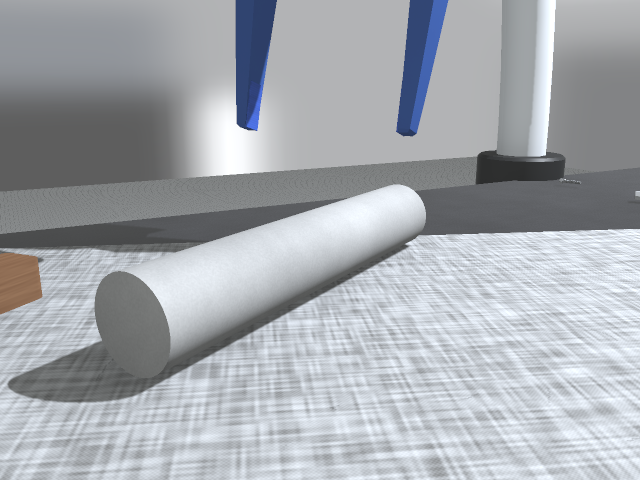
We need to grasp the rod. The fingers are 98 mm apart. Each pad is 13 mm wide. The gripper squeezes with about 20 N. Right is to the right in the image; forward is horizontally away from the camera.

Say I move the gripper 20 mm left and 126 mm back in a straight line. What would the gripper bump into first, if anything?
Nothing
